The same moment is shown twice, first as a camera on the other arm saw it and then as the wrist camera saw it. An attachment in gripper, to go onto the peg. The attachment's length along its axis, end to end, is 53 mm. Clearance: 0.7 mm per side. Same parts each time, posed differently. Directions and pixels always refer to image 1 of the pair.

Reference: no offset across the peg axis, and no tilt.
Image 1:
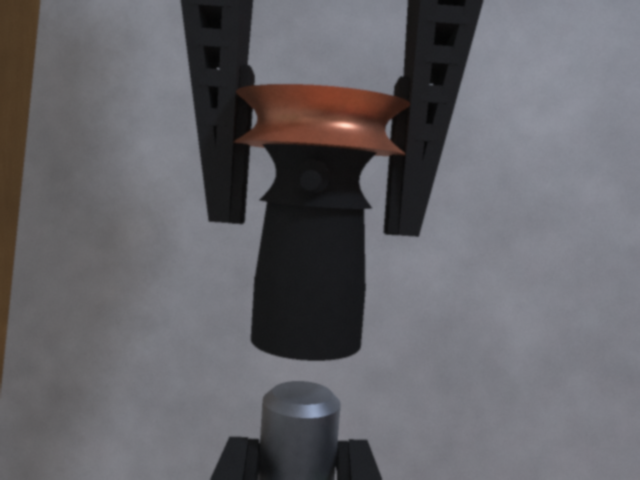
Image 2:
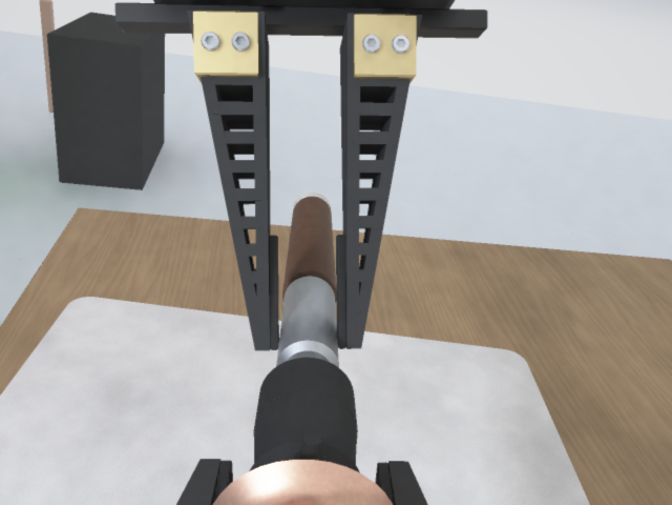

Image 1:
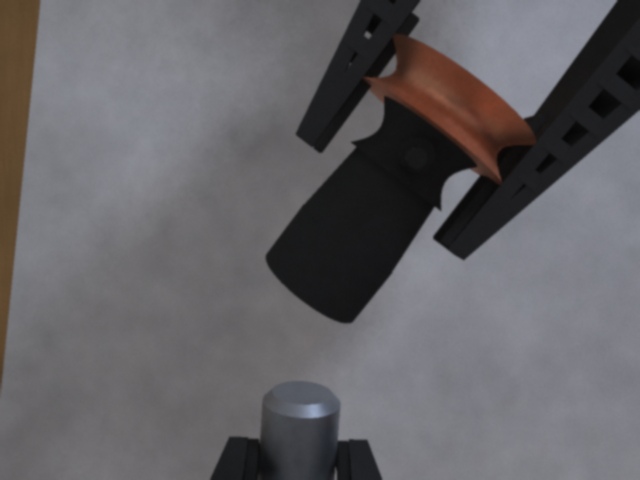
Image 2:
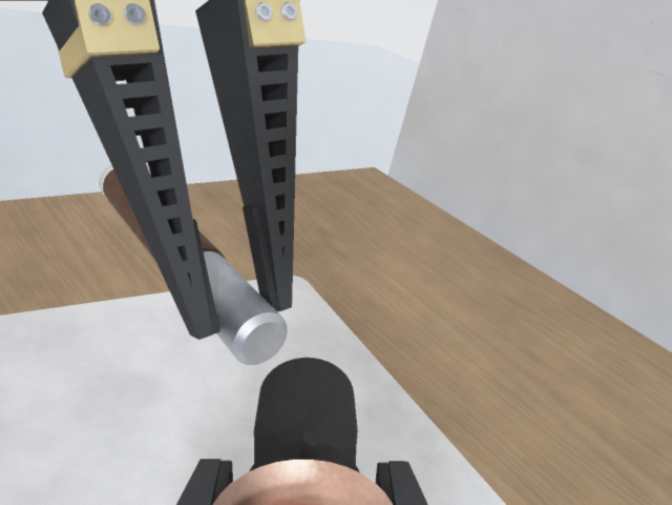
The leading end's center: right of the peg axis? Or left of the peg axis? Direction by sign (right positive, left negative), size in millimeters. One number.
-0.1
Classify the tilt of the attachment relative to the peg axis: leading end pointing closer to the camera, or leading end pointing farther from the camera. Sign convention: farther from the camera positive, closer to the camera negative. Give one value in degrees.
6
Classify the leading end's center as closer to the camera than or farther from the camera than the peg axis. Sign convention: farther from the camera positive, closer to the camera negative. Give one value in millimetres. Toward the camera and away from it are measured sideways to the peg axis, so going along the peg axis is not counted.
2.1
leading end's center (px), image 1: (309, 287)

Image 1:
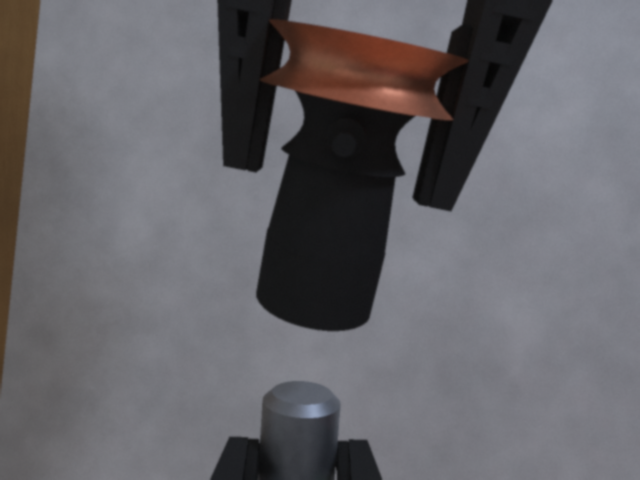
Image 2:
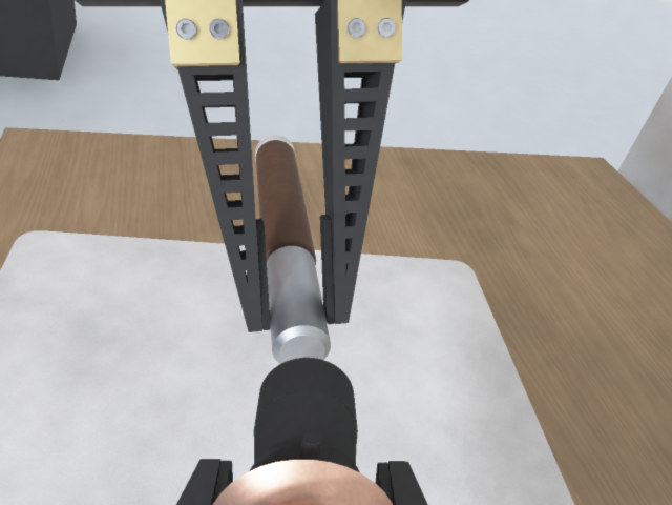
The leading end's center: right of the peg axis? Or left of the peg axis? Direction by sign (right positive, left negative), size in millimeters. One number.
1.0
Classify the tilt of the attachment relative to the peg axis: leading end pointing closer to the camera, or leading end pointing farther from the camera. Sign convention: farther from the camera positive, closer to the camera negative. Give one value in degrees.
11
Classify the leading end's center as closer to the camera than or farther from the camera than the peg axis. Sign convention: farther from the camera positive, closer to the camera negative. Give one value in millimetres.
-5.1
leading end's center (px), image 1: (313, 303)

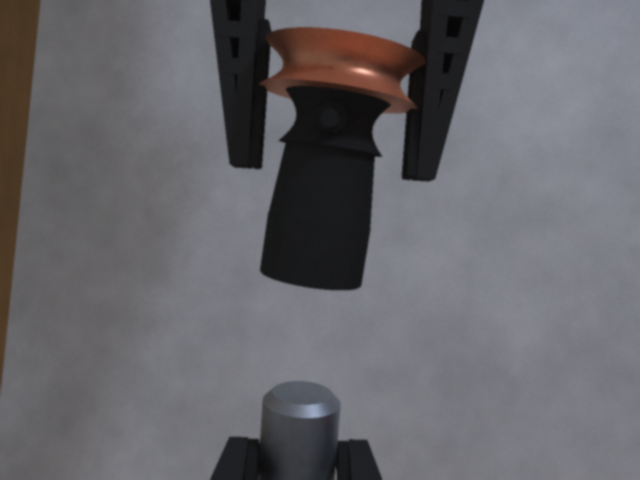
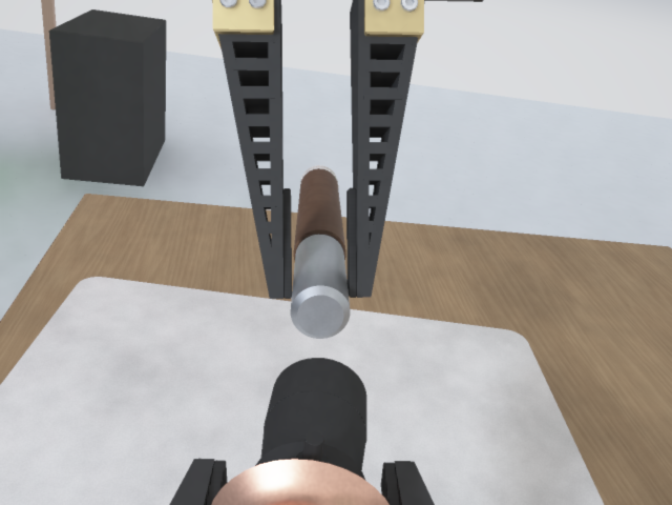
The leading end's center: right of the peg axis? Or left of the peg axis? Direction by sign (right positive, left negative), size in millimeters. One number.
0.0
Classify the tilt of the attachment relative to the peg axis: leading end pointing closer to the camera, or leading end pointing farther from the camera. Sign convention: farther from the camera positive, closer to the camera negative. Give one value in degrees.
0
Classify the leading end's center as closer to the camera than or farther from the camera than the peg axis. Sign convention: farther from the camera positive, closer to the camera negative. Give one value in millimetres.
10.6
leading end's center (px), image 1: (310, 278)

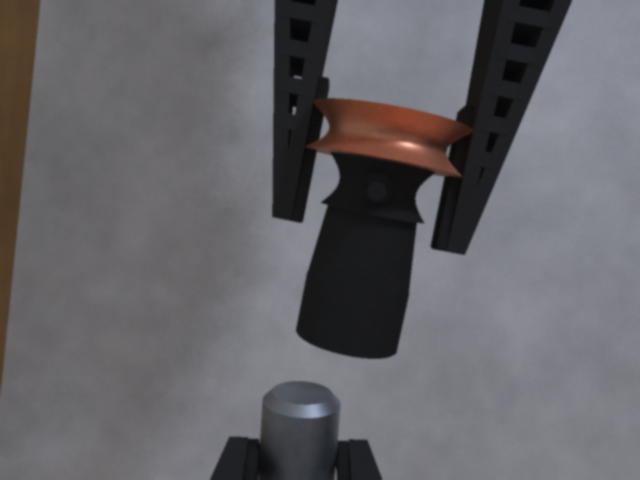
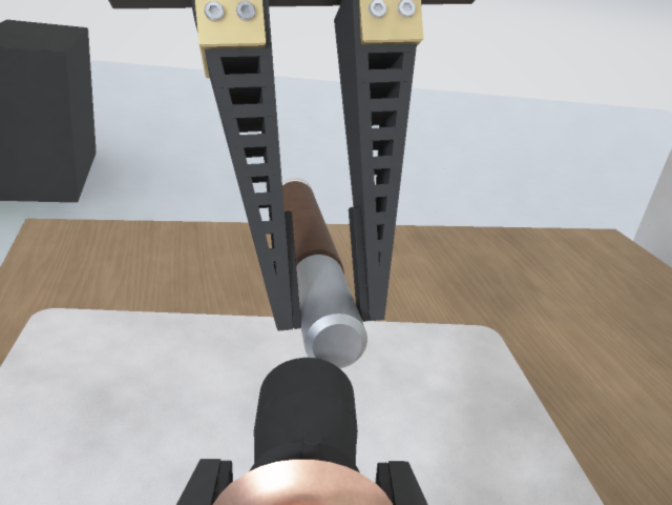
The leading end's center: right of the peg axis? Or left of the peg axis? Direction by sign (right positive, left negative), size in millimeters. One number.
9.1
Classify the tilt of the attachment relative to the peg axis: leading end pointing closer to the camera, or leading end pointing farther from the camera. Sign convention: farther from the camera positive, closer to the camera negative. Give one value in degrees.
0
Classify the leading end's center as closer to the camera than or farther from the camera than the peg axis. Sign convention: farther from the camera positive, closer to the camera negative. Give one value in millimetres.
8.6
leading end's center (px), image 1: (346, 340)
